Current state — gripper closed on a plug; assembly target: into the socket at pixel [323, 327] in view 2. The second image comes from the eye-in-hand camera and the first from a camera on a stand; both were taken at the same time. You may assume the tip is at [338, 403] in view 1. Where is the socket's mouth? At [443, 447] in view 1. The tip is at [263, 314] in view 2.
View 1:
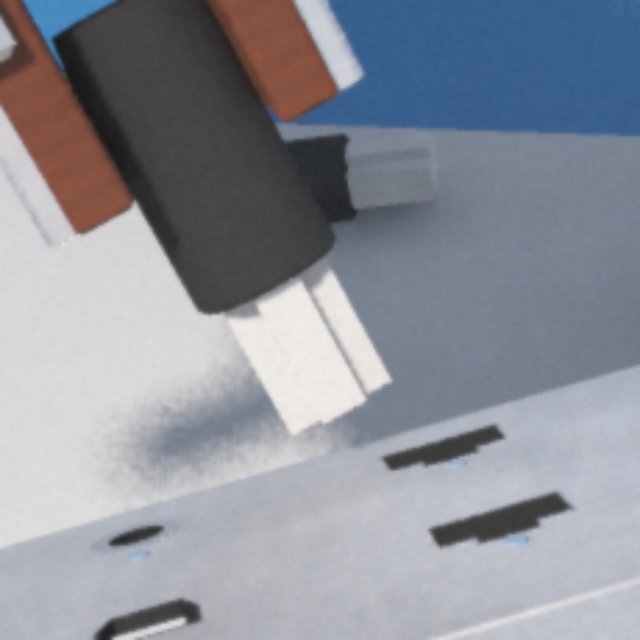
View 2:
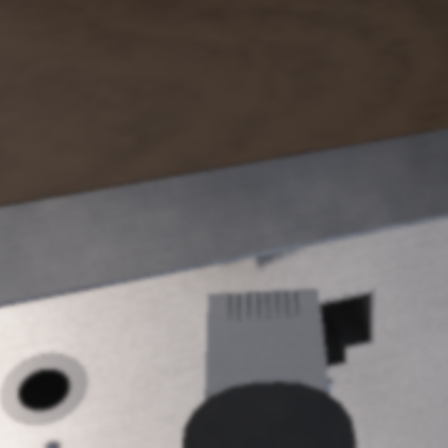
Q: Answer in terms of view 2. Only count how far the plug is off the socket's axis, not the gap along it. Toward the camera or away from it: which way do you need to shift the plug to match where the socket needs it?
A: Away
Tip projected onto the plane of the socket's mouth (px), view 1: [352, 453]
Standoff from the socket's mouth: 5.5 mm
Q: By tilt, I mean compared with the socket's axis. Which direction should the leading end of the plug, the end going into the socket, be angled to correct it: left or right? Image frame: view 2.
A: left
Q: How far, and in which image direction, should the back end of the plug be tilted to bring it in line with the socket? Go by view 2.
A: 13° to the right
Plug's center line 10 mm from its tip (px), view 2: [266, 393]
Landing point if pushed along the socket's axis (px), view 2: [250, 279]
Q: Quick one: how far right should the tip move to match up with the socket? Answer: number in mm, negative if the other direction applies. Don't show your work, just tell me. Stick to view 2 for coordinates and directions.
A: 5.6
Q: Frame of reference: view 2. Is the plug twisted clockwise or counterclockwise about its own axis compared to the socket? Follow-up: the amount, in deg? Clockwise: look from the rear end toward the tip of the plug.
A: Counterclockwise, 1 degree
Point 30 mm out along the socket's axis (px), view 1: [367, 158]
